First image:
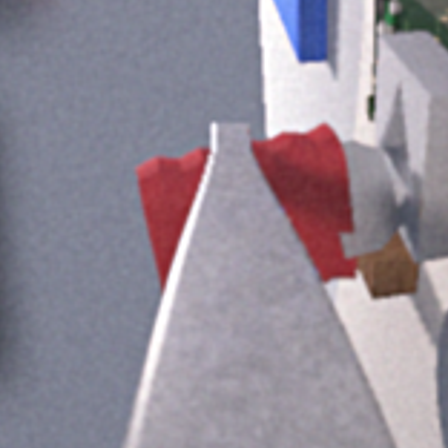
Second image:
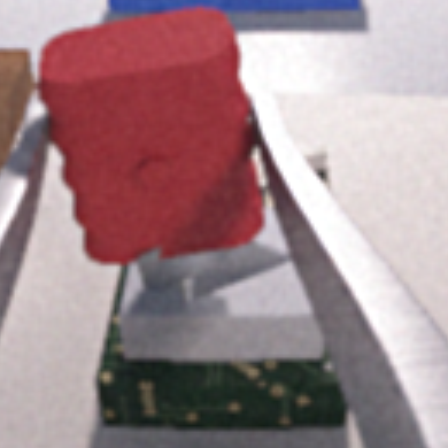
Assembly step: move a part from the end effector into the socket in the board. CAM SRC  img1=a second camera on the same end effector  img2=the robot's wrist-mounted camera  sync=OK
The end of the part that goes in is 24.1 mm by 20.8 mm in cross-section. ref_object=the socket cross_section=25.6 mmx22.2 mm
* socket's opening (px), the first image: [396, 145]
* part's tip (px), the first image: [387, 190]
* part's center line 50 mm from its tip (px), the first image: [165, 240]
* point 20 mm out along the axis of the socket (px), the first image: [309, 155]
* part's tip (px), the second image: [181, 262]
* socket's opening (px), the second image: [224, 258]
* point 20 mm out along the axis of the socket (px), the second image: [220, 182]
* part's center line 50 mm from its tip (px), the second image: [136, 57]
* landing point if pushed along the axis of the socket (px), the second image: [182, 273]
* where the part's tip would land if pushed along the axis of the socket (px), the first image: [400, 188]
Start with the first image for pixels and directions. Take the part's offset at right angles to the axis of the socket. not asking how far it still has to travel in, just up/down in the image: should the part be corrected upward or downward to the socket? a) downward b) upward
b
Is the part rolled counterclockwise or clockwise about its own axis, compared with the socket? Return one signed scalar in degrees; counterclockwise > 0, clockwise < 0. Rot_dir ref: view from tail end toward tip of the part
8
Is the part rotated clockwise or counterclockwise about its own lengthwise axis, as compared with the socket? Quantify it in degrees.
counterclockwise, 8°
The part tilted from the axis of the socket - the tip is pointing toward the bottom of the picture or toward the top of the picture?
up
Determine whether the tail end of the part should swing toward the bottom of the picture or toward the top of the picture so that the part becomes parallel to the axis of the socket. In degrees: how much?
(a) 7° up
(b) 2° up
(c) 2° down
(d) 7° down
a
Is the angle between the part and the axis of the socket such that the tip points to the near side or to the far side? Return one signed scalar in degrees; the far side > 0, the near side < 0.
2
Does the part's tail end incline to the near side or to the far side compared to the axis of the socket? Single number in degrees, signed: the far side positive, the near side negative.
-2
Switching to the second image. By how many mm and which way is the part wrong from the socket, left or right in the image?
8.9 mm left
